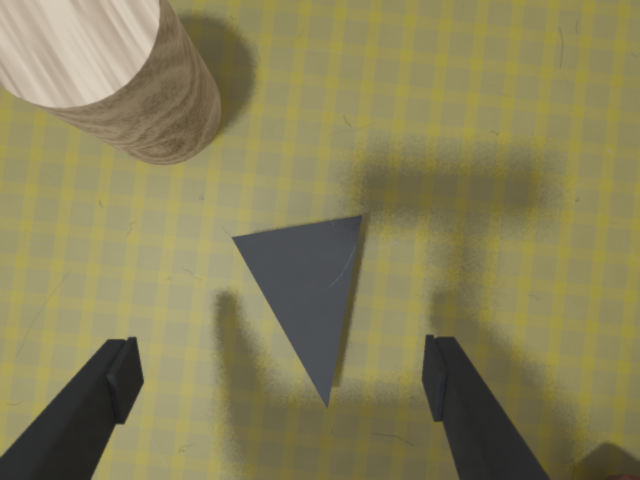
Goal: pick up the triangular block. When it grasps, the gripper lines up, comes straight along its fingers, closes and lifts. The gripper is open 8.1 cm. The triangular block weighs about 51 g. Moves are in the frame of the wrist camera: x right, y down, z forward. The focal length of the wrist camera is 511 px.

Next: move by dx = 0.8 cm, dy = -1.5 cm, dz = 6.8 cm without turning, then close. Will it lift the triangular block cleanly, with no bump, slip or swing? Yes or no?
Yes
